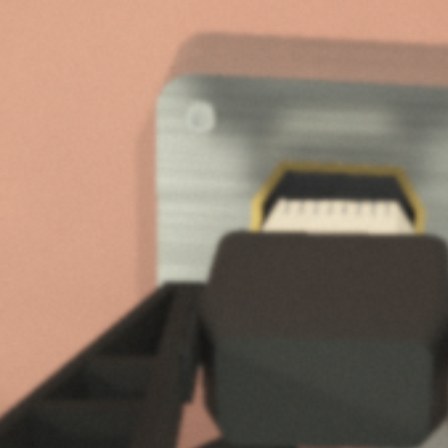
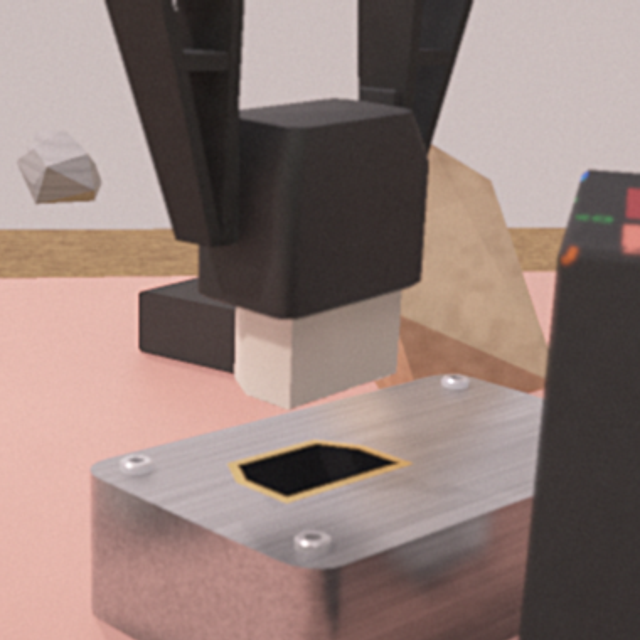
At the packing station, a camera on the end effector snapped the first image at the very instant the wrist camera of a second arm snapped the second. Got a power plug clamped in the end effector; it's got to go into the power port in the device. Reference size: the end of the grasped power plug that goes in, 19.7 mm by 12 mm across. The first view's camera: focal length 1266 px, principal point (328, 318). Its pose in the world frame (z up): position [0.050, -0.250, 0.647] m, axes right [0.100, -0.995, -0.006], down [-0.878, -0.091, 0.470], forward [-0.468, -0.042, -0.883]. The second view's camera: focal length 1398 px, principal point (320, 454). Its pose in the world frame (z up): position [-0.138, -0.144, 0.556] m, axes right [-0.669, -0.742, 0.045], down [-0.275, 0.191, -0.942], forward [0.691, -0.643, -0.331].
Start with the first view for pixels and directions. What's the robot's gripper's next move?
Tilt the power plug's tail end 3 degrees to the right, pivoting on its tip. Twist it 3 degrees clockwise, as seen from its tail end. Shift the power plug 1.0 mm away from the viewer. Then slide it straight in.
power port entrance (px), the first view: (338, 217)
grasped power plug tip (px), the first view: (338, 246)
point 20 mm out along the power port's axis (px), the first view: (338, 286)
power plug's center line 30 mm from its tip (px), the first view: (324, 380)
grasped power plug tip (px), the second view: (308, 379)
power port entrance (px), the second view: (311, 466)
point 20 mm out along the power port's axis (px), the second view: (318, 312)
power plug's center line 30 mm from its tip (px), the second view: (317, 135)
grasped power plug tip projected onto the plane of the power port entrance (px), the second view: (305, 464)
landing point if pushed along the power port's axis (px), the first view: (338, 209)
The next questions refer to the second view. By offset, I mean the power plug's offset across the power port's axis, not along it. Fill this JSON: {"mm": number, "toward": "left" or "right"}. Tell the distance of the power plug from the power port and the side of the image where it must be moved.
{"mm": 0.8, "toward": "right"}
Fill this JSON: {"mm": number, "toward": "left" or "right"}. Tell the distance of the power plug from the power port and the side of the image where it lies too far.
{"mm": 0.8, "toward": "left"}
